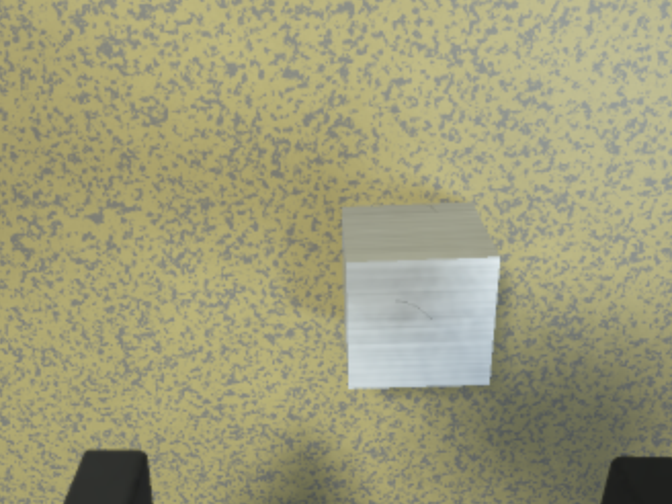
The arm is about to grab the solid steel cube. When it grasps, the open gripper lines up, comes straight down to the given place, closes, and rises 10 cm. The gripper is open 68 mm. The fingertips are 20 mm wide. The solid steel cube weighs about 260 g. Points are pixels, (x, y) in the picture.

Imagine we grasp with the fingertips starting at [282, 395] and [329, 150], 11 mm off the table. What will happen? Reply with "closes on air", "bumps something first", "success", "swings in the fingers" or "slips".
slips
